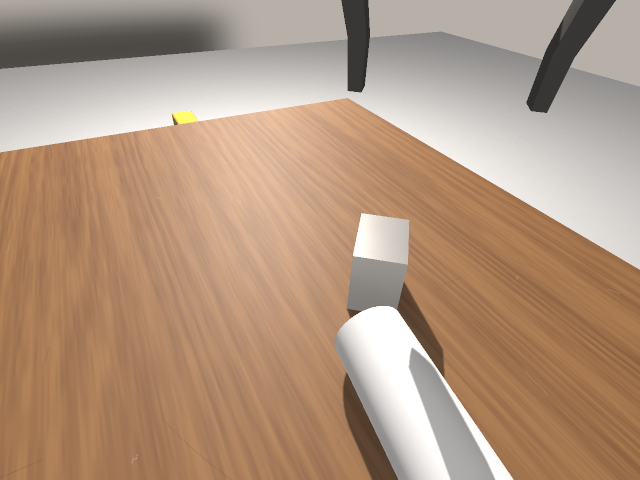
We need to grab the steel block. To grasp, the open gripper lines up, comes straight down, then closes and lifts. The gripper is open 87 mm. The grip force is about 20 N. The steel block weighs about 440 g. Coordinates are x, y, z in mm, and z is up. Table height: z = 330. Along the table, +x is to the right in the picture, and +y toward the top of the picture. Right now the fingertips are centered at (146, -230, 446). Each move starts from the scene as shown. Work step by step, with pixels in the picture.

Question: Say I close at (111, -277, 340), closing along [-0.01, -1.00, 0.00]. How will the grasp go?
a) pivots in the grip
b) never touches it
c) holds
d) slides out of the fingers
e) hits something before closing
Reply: Open fingertips: (372, 355) and (360, 249)
Their height above the table: 10 mm
Way in: a finger hits the rod at (389, 334).
Answer: e

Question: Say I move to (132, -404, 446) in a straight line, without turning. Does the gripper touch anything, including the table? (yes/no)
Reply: Path of the gripper's tip: (442, 97) to (607, 414)
Height above the table: 116 mm to 116 mm
Nothing is in the way.
Answer: no
